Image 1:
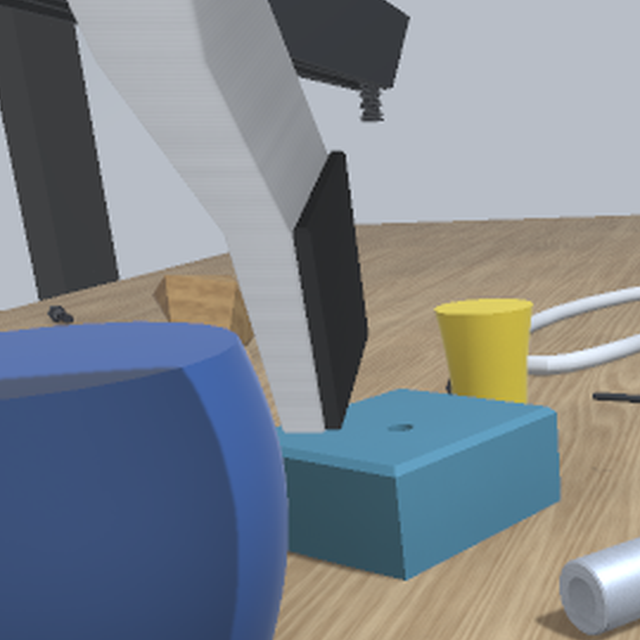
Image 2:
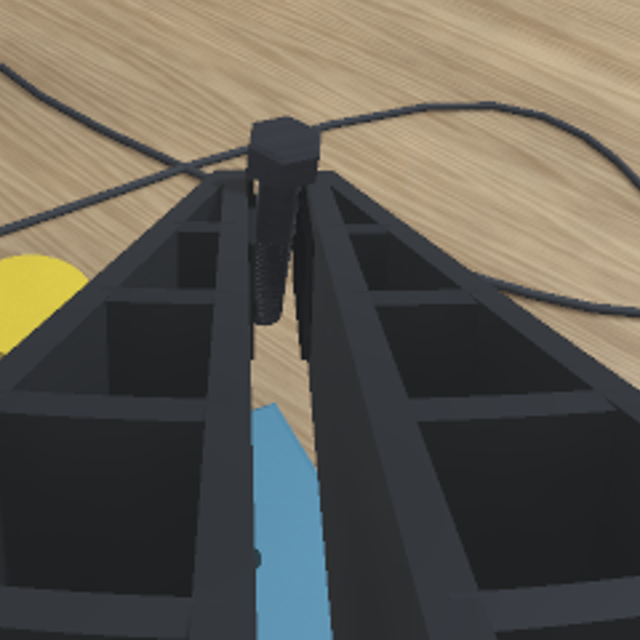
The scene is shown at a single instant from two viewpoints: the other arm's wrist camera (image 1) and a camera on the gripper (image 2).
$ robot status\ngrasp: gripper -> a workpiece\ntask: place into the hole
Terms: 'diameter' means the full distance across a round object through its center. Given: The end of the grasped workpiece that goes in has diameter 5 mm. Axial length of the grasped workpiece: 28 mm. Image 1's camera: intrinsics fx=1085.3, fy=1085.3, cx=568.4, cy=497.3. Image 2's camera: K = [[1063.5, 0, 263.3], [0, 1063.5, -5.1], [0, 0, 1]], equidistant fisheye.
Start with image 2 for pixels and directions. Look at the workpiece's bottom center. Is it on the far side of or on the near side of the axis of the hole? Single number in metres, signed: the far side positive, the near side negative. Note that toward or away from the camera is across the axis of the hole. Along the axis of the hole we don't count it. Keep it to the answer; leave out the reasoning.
0.0002
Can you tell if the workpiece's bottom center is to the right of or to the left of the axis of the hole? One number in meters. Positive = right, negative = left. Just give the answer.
0.0006
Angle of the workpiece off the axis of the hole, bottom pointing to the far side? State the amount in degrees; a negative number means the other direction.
-1
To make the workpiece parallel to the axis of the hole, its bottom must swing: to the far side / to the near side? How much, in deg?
Far side, 1 degree
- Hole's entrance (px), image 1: [400, 427]
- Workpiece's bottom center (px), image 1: [372, 121]
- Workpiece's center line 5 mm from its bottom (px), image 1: [370, 94]
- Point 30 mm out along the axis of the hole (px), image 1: [386, 288]
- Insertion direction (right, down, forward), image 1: [0.04, 0.95, 0.32]
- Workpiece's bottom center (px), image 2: [262, 312]
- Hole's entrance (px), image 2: [244, 558]
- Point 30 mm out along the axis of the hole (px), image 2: [249, 461]
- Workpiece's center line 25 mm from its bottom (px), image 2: [282, 159]
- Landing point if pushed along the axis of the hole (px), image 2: [247, 558]
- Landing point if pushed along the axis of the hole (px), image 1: [402, 428]
